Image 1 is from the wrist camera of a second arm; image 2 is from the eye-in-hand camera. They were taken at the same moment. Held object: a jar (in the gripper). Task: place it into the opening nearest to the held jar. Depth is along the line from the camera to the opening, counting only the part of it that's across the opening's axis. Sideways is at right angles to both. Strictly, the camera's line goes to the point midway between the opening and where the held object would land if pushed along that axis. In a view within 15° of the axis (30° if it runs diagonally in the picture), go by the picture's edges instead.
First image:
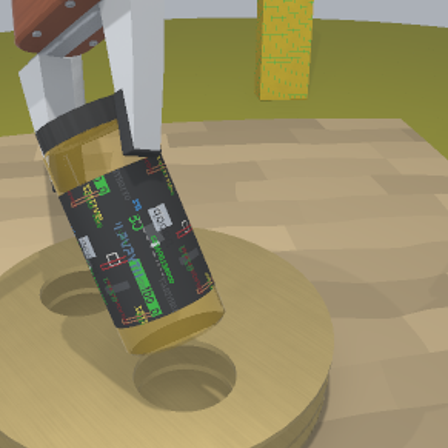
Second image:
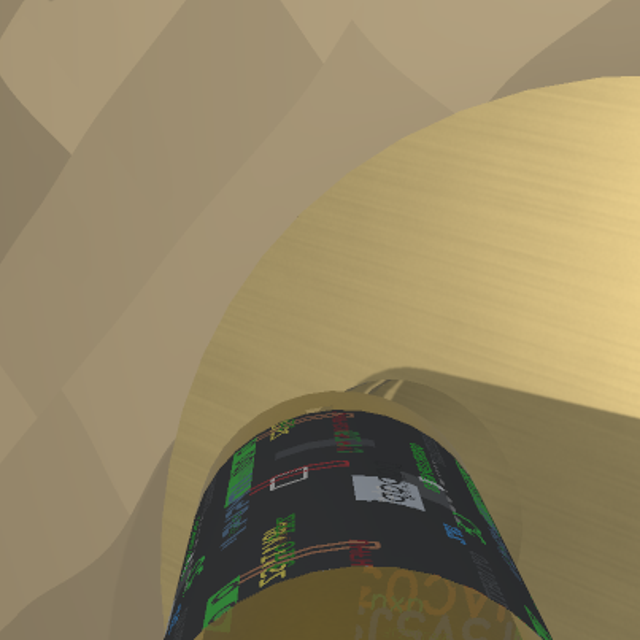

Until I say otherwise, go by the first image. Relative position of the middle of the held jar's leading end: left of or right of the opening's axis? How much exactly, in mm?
Left, 4 mm

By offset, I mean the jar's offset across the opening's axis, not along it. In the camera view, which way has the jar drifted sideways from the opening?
To the left

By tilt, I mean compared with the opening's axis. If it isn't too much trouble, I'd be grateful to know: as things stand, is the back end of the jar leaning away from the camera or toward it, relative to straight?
Away

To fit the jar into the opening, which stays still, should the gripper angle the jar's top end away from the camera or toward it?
Angle the top end 25 degrees toward the camera.

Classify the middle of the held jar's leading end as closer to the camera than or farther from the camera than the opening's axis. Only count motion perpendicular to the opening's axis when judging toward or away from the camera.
Closer

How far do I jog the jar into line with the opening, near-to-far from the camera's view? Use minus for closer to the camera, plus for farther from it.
+1 mm
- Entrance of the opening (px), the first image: (184, 373)
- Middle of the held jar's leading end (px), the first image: (177, 332)
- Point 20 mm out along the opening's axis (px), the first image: (184, 347)
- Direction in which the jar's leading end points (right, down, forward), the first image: [0.38, 0.90, 0.19]
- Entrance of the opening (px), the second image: (398, 508)
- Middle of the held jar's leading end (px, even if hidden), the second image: (338, 526)
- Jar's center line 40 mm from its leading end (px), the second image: (347, 612)
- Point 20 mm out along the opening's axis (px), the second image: (355, 528)
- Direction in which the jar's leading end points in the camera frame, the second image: [0.00, -0.12, 0.99]
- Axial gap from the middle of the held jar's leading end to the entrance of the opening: 31 mm
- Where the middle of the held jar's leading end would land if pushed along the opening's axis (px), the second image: (408, 494)
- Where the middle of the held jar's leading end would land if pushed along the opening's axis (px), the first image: (177, 375)
